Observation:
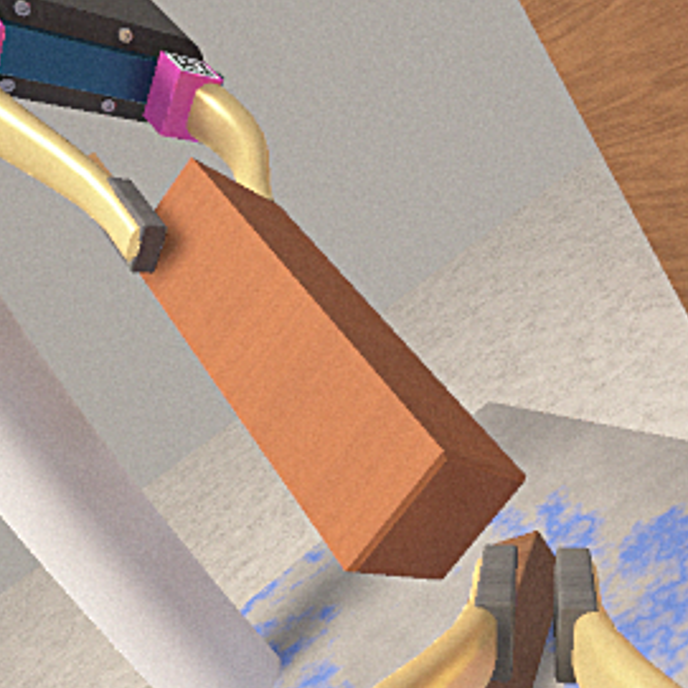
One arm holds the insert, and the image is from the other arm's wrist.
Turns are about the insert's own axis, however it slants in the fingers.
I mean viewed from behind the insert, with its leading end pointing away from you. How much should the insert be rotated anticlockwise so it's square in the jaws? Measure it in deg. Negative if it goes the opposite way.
-19
